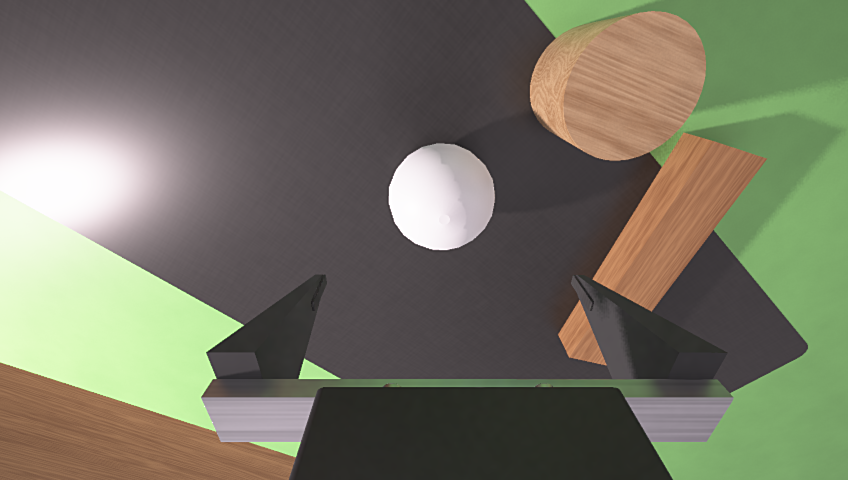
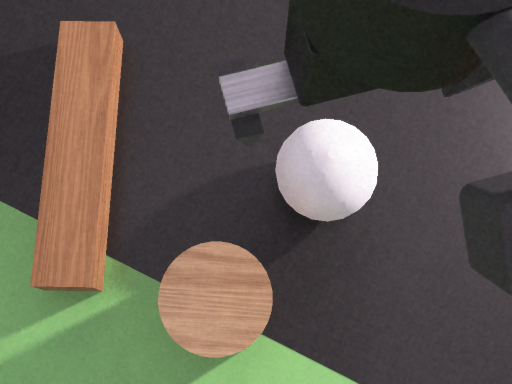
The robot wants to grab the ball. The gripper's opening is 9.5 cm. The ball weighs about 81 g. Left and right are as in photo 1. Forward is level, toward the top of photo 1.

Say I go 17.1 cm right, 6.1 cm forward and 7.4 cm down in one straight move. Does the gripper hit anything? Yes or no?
Yes
